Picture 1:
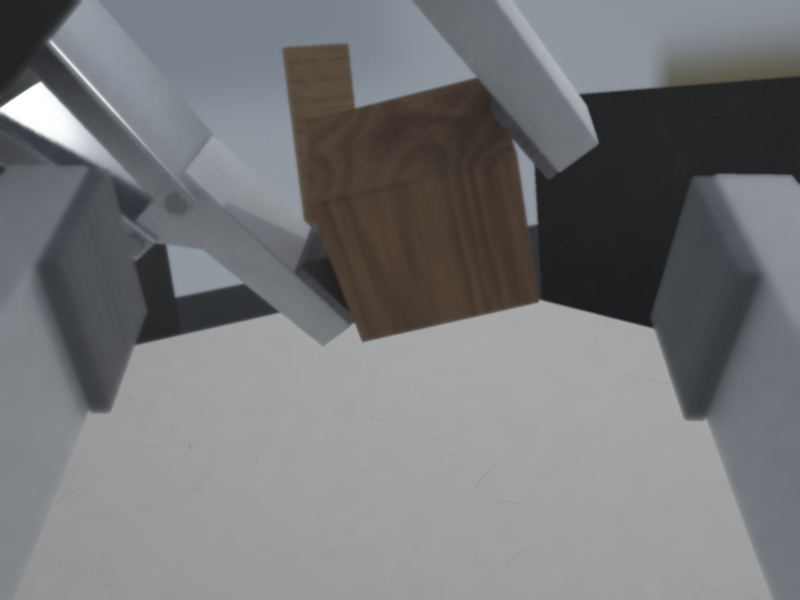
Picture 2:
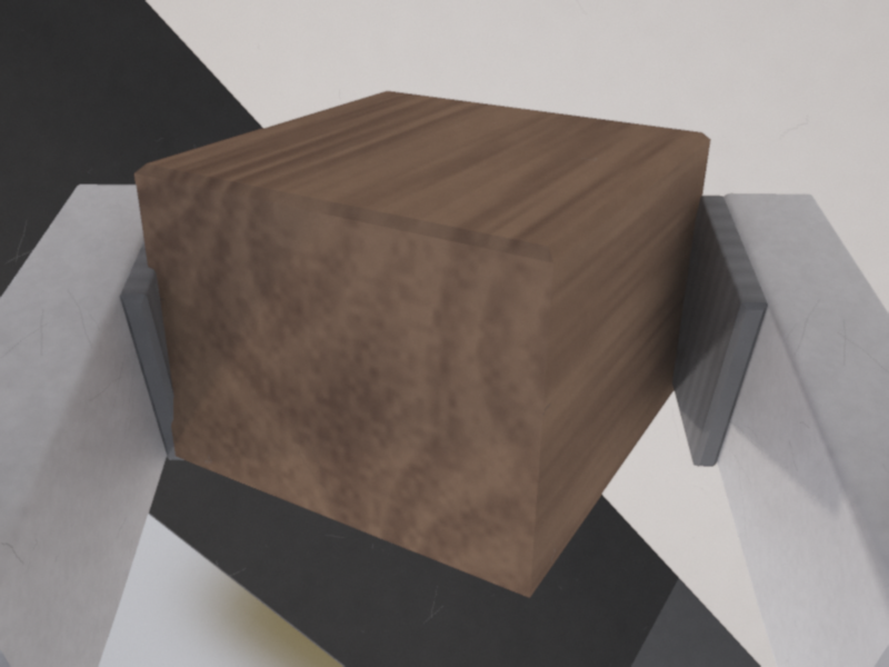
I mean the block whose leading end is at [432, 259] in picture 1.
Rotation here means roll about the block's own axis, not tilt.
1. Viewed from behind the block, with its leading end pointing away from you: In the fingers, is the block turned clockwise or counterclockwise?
Counterclockwise
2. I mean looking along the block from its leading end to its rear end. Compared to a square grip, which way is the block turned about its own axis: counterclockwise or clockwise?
Clockwise
